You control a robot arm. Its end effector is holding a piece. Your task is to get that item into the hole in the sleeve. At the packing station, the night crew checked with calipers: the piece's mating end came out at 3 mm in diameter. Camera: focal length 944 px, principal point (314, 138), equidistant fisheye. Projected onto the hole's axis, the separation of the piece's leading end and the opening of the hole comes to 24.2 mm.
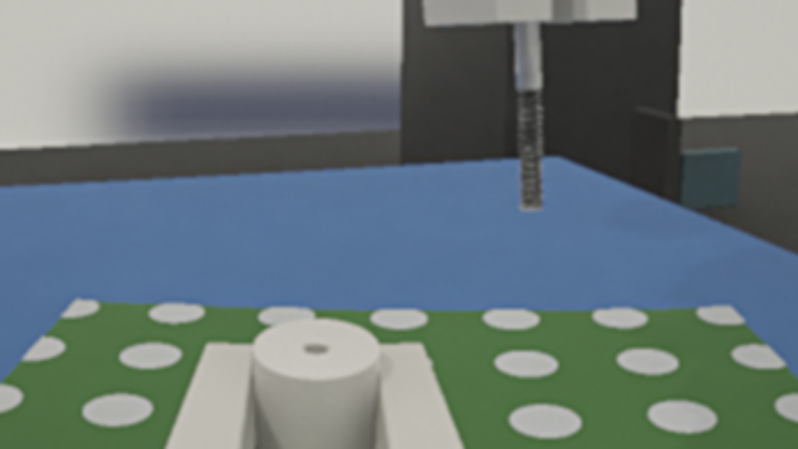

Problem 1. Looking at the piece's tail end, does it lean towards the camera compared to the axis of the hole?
no
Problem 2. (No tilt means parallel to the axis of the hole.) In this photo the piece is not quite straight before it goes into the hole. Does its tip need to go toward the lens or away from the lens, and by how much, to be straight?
Away from the lens, 10°
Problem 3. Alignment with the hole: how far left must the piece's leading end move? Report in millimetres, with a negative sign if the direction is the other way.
+26.8
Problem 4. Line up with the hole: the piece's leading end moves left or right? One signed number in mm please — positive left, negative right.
+26.8
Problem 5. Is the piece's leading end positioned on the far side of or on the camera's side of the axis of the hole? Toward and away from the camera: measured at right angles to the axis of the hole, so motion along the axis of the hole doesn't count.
camera's side
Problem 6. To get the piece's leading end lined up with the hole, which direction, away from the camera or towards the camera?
away
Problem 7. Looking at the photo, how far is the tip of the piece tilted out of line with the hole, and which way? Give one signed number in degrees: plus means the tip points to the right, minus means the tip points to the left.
5°
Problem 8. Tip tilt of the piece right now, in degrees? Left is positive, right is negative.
-5°
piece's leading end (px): (531, 208)
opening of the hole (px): (316, 347)
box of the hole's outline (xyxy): [304, 341, 329, 353]
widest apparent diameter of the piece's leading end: 24 px
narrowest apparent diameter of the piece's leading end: 4 px
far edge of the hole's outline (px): (318, 341)
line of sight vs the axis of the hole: 61 deg
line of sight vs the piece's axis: 80 deg
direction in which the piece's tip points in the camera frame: [0.05, 0.99, 0.10]
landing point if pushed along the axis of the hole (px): (513, 382)
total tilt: 11 deg
